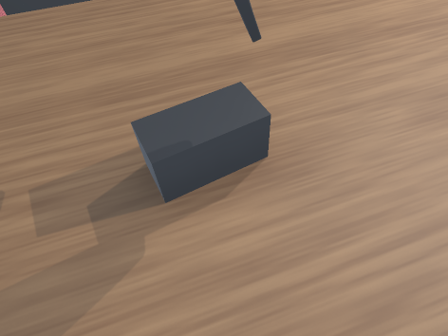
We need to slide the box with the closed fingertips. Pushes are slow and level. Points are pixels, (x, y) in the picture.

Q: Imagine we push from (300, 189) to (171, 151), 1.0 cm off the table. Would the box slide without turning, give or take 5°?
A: No
